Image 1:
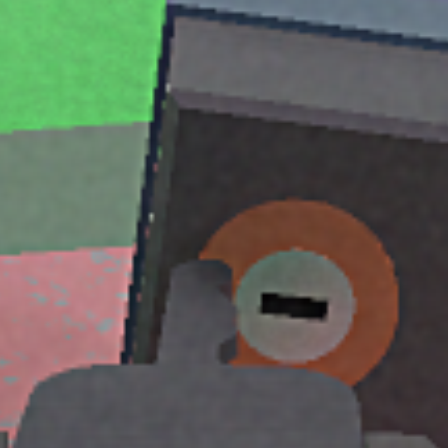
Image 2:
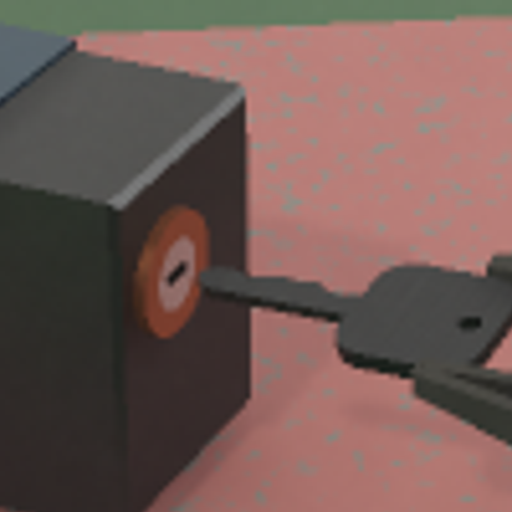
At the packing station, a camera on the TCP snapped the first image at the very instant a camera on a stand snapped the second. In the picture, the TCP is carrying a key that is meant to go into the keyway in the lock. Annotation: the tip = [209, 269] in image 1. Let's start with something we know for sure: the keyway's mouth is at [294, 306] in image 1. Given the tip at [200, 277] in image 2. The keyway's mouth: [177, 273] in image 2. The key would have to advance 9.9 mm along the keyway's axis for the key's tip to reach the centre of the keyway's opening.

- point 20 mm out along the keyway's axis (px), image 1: [302, 386]
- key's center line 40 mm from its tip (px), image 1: [191, 432]
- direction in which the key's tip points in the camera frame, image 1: [0.03, -0.27, 0.96]
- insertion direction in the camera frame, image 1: [0.00, -0.32, 0.95]
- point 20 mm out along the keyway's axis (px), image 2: [281, 296]
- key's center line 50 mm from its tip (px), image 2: [466, 330]
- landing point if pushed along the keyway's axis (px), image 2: [148, 266]
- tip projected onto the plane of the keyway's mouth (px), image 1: [209, 235]

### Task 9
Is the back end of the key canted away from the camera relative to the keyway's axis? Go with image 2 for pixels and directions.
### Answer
no

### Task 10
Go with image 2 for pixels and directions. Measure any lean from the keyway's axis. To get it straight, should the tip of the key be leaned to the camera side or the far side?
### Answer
Lean it 3° to the camera side.

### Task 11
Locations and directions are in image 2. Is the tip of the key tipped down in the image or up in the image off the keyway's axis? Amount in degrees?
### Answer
down, 1°

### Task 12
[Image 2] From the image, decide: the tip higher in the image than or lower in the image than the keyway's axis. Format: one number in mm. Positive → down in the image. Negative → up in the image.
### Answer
-0.2

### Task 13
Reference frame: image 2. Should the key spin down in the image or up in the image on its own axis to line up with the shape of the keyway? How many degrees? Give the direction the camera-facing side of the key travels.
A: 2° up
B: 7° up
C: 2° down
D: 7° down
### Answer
B

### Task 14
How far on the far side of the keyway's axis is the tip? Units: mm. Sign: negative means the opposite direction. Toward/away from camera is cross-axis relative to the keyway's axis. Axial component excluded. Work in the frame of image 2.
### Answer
-12.2

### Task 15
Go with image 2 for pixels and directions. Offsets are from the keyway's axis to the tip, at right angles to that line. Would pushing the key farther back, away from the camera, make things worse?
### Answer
No
